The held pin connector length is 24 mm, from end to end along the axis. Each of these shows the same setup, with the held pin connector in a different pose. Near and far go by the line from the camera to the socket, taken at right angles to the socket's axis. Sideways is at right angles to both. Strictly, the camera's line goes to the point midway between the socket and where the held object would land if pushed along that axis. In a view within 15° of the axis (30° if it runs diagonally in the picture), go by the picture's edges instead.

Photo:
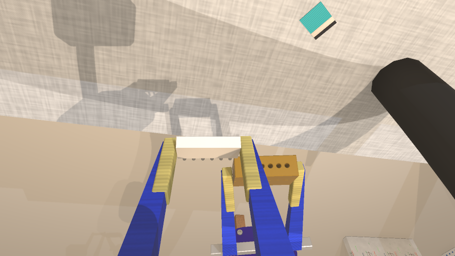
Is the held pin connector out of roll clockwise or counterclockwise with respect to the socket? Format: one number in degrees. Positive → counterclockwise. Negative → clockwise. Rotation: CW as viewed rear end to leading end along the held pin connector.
0
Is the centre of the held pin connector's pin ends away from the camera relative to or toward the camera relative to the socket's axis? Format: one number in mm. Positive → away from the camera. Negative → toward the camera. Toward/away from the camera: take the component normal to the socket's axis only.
-7.5
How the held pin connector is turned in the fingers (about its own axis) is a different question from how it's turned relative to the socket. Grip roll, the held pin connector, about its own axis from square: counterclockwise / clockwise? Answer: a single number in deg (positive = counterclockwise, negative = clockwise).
0
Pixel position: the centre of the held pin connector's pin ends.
x=207, y=158
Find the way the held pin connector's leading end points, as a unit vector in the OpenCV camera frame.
[-0.09, 0.44, 0.90]

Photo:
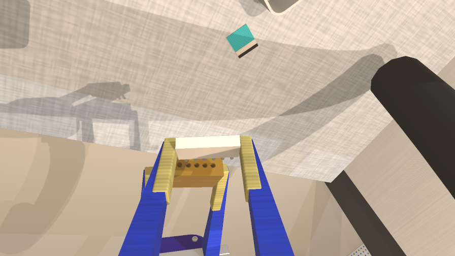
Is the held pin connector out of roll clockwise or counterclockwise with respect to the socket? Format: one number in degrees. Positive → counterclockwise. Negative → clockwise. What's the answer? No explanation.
-3
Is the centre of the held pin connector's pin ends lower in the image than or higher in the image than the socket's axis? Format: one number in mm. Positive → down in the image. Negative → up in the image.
+1.1
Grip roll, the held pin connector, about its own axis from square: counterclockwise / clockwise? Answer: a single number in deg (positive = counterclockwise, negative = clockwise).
+1
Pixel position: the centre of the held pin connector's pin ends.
x=209, y=159
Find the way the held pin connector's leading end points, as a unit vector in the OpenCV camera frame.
[-0.03, 0.45, 0.89]

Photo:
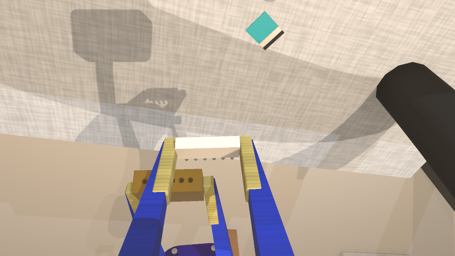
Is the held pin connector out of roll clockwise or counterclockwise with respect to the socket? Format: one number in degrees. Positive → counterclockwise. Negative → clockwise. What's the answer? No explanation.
0
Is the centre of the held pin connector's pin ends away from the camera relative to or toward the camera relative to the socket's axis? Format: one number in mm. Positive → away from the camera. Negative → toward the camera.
+3.1
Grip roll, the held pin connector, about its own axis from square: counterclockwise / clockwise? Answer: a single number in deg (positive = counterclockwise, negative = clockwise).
0
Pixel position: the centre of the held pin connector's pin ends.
x=209, y=158
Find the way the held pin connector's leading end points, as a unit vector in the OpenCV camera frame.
[-0.02, 0.43, 0.90]

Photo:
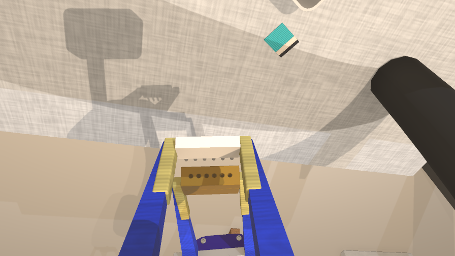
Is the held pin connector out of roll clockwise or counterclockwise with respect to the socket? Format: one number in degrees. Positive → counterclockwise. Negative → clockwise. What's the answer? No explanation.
0
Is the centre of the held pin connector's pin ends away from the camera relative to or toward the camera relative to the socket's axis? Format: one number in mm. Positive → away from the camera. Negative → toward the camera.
0.0
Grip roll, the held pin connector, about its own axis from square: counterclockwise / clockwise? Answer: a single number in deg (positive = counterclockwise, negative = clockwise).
0
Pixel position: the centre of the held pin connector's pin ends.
x=209, y=159
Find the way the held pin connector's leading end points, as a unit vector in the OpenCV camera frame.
[-0.03, 0.45, 0.89]

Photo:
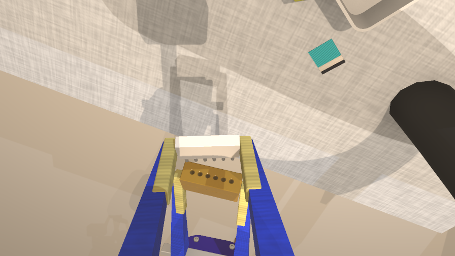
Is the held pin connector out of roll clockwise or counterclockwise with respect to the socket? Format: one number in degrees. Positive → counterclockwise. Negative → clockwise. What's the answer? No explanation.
+15
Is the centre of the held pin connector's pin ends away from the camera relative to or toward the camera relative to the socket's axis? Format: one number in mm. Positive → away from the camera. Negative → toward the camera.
+2.2
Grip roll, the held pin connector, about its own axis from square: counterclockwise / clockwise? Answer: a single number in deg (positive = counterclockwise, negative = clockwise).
0
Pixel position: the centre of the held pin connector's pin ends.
x=209, y=159
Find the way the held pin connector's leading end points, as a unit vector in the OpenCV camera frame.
[-0.01, 0.48, 0.88]

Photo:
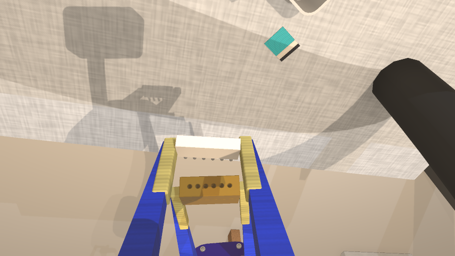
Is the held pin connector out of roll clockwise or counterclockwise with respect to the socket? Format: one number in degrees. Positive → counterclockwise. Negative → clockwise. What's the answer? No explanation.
-4
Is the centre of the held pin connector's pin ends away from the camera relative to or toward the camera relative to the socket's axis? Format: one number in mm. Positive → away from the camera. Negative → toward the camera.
+7.5
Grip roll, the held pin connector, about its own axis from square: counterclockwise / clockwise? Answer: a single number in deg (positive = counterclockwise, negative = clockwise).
-4
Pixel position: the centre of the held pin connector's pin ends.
x=208, y=158
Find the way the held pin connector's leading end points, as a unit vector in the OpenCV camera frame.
[-0.06, 0.42, 0.90]

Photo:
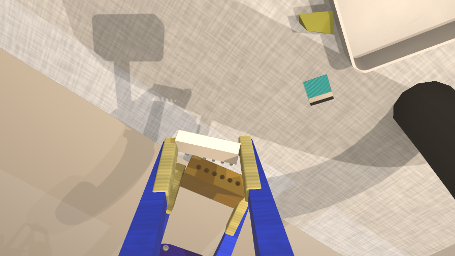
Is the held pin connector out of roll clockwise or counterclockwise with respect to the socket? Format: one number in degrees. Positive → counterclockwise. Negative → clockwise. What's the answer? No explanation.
+6
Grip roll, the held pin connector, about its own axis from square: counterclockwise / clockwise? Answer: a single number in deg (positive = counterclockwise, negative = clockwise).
-15
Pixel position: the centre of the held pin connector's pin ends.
x=209, y=159
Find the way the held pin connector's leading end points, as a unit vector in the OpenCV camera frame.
[-0.03, 0.45, 0.89]
